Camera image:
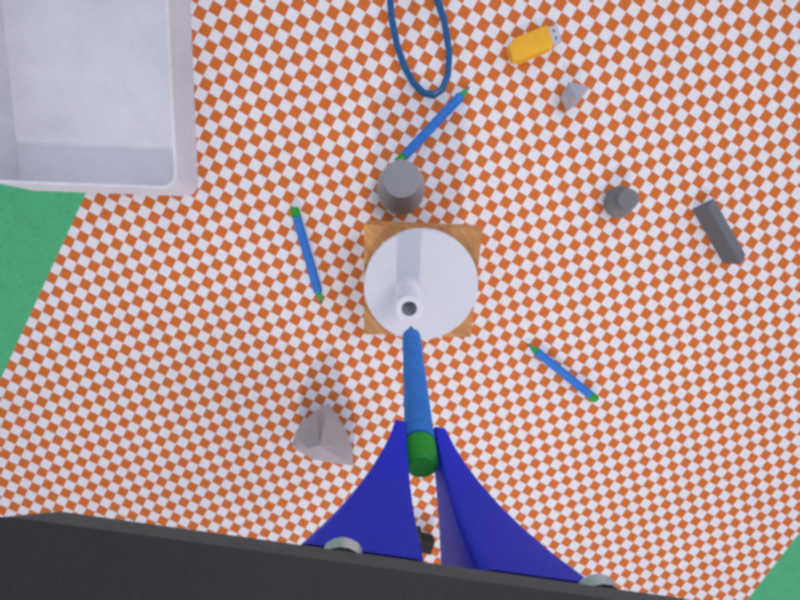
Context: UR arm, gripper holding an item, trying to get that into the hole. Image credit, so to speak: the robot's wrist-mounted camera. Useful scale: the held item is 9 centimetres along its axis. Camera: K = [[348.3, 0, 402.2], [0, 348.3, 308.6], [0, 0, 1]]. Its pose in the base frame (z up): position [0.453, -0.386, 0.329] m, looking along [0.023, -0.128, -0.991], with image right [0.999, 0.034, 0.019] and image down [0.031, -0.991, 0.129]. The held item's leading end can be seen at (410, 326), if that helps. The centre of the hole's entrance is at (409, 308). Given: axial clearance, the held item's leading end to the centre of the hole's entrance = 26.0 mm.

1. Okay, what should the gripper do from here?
It's lined up and straight, so push it straight in.
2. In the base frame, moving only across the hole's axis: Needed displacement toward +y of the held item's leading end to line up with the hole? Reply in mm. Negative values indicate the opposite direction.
0.1
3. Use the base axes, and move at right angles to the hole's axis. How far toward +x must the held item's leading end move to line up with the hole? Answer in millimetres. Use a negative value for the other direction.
0.0
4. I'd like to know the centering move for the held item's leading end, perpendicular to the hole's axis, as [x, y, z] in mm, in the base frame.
[0.0, 0.1, 0.0]
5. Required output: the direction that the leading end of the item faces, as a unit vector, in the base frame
[0.00, 0.21, -0.98]
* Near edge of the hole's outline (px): (408, 301)
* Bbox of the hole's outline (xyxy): [401, 301, 416, 316]
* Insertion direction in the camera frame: [-0.01, -0.33, 0.94]
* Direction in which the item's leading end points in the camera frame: [-0.01, -0.33, 0.94]
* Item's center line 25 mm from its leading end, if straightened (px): (412, 349)
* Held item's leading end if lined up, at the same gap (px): (410, 326)
